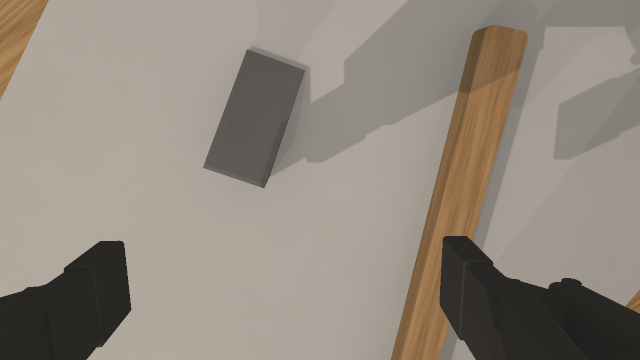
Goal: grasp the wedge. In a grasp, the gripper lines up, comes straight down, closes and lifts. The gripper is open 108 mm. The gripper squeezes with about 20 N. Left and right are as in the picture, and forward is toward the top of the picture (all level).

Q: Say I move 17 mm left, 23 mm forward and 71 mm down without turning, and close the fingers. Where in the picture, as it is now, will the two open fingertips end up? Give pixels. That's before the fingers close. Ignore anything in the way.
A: (147, 170) and (368, 168)

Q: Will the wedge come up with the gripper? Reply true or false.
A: true
